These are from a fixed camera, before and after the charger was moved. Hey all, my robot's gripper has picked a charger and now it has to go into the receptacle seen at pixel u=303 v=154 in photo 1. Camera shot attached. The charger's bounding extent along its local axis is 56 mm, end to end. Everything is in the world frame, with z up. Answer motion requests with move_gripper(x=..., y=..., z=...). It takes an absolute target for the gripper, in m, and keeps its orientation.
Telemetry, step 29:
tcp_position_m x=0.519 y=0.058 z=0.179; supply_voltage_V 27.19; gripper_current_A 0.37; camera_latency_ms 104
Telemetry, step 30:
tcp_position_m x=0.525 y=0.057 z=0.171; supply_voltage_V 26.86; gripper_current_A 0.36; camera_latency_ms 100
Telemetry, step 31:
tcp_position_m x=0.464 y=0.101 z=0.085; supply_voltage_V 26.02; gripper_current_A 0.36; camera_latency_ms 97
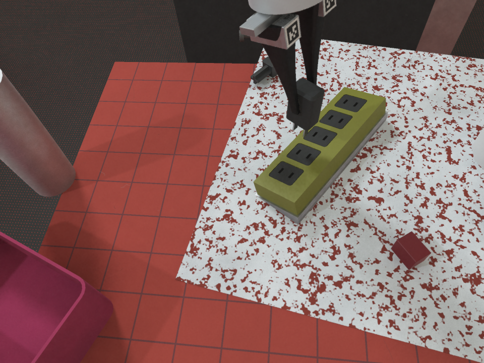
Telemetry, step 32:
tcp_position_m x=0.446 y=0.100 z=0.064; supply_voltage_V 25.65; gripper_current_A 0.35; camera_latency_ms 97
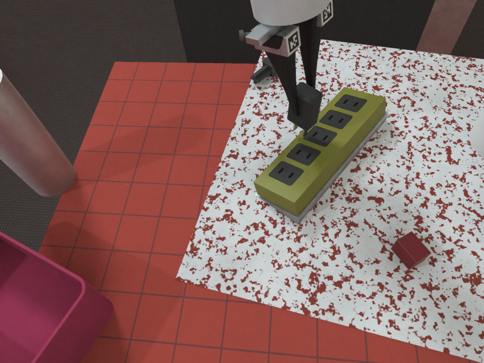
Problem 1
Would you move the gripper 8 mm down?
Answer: move_gripper(x=0.446, y=0.100, z=0.056)
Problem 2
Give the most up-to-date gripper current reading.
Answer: 0.35 A
